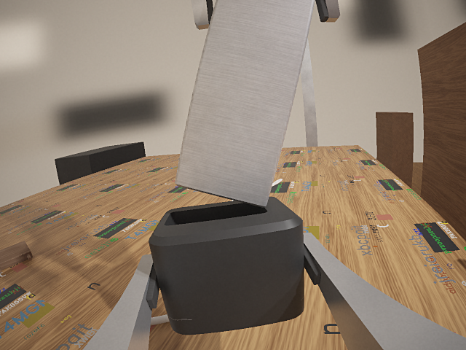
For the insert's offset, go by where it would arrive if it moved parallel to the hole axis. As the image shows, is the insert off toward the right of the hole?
Yes
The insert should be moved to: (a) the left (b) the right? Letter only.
a
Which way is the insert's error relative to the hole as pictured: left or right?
Right
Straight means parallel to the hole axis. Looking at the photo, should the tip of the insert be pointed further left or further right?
It should be pointed further right.
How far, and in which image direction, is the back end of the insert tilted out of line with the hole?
19° to the right
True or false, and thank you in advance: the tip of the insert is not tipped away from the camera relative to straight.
False
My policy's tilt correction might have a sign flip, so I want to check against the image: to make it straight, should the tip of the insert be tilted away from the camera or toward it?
The tip should be tilted toward the camera.
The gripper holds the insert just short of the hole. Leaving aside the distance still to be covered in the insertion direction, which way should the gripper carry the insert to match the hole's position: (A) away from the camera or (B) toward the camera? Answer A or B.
B
